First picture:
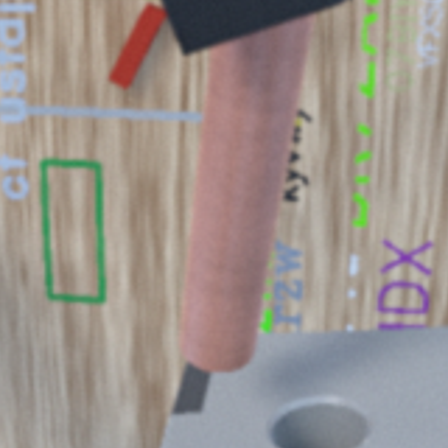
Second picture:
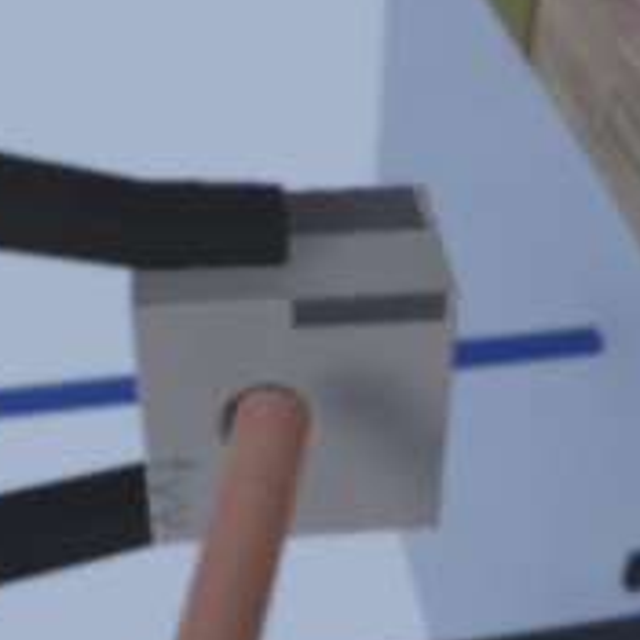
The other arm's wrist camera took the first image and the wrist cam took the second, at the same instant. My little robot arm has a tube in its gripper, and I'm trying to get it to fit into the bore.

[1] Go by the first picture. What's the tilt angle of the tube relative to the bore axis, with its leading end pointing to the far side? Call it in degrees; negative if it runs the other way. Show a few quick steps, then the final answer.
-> If it were straight, the tube would be seen about 61° from end-on
It's seen about 43° from end-on
Its tail end leans 61 - 43 = 18° to the near side, so its leading end points to the far side
Final answer: 18

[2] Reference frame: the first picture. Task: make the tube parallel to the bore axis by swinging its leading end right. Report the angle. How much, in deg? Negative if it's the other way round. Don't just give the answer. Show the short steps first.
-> Leading end at (217, 343)
30 mm back along its center line: (244, 147)
If it were straight, that would be at (191, 110)
The difference has a component of 52.1 px right
At about 9.16 px/mm, that's 52.1 / 9.16 = 5.7 mm
Its tail end leans asin(5.7 / 30) = 11° that way, so its leading end points left
Final answer: 11

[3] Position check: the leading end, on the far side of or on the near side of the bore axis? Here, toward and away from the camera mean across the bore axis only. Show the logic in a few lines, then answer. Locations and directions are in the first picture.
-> The first picture: leading end at (217, 343), bore at (319, 425)
The second picture: leading end at (276, 413), bore at (267, 423)
Let g be the gap along the axis, d the offset away from the first picture's camera, and s the offset to the right in the first picture
s ≈ -11.8 mm
In the first picture it looks 11.0 mm out along the axis: 0.82 g + 0.57 d + 0.03 s = 11.0
In the second picture it looks 1.2 mm across the axis (right is positive): 1.0 d + 0.08 s = 1.2
Solving: g = 12.4 mm, d = 2.1 mm
Final answer: far side
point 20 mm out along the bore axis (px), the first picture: (308, 287)
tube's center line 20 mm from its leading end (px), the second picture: (242, 547)
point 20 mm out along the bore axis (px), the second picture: (278, 524)
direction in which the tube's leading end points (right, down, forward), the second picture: [0.22, -0.77, 0.60]
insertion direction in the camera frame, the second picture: [-0.05, -0.62, 0.79]
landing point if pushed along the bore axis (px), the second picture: (269, 354)
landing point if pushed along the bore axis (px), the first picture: (228, 425)

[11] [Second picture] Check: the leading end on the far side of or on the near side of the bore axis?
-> near side

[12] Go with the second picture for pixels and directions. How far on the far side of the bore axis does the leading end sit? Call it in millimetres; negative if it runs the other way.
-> -11.9
